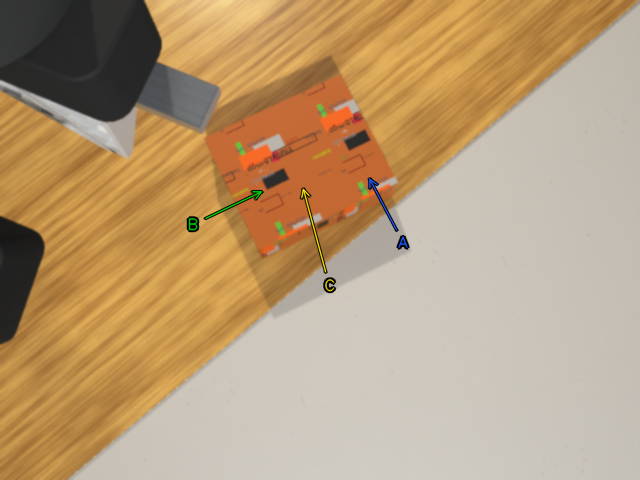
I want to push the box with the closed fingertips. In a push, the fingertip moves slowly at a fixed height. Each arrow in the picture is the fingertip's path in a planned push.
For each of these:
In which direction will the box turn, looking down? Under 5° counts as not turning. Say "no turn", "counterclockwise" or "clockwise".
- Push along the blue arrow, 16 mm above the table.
counterclockwise
